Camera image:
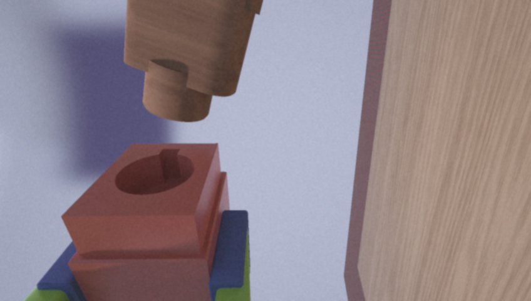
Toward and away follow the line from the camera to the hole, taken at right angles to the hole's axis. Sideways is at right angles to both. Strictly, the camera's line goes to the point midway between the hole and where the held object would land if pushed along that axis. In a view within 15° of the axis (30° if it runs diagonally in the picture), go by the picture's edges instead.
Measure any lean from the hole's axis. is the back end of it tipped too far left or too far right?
right

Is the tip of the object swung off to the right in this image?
No.

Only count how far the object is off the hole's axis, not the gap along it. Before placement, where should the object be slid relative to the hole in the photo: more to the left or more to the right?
It should be slid more to the left.

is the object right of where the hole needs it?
yes

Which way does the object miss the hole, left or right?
right

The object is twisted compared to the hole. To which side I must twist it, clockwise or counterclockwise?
Counterclockwise

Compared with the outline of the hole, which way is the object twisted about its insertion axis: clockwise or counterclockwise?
It's twisted clockwise.

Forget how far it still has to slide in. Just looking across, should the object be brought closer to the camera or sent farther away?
closer
